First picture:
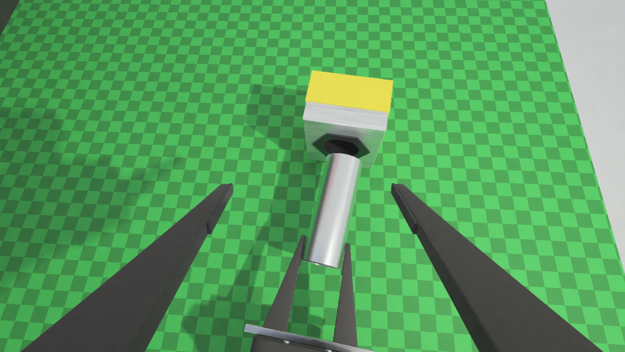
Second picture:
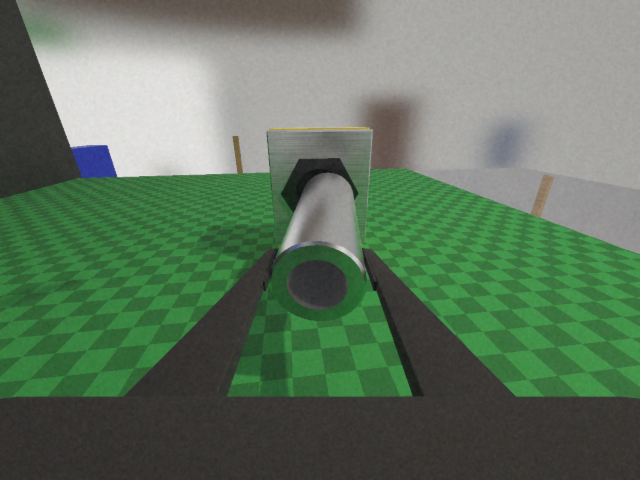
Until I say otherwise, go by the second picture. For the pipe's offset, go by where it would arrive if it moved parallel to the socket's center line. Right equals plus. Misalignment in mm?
6 mm

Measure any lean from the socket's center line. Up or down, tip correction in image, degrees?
Down 3°

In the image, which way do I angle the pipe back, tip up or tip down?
Tip down

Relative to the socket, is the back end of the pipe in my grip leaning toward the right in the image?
No
